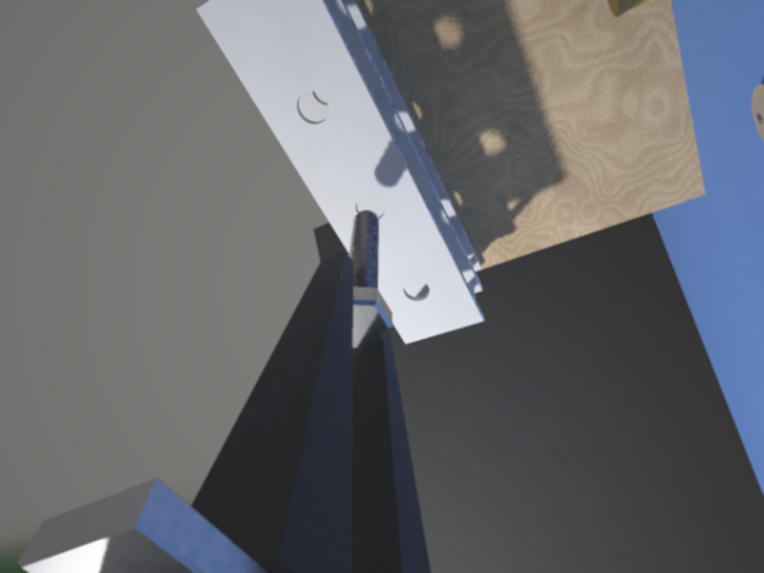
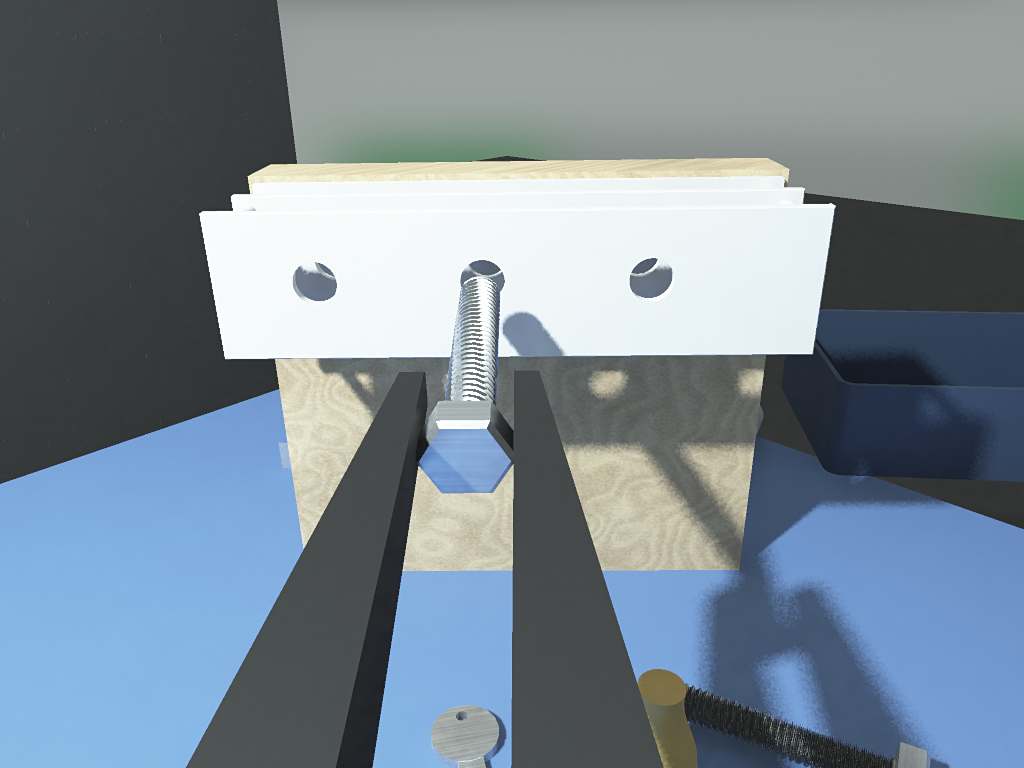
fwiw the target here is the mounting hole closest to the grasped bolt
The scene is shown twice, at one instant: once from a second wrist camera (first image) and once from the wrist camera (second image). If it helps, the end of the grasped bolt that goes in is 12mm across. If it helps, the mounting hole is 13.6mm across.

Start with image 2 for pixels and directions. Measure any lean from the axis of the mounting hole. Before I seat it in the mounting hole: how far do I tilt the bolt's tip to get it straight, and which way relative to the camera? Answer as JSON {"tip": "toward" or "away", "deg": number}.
{"tip": "away", "deg": 7.8}

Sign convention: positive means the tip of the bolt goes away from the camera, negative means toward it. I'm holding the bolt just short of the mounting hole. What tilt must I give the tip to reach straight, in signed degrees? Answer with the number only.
7.8

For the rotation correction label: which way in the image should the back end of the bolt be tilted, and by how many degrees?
Left, 2.1°

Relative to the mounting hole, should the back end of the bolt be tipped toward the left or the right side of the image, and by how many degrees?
Toward the left side, 2.1 degrees
